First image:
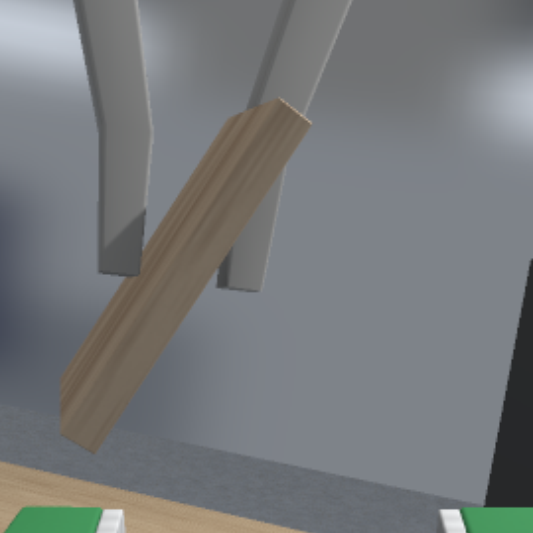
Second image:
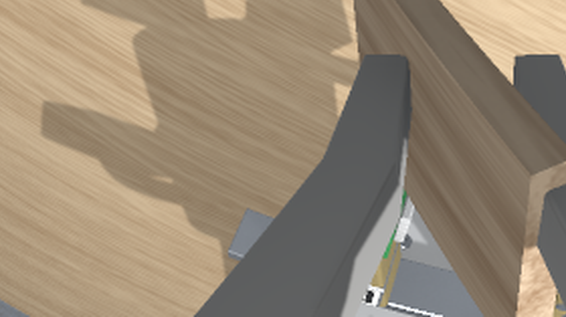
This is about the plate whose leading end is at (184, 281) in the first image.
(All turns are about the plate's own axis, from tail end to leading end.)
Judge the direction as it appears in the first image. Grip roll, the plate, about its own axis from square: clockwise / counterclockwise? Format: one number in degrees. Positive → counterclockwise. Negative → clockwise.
-27

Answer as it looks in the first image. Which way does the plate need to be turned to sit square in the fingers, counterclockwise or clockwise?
counterclockwise

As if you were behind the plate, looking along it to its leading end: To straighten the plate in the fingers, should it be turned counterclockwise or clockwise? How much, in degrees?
clockwise, 27°
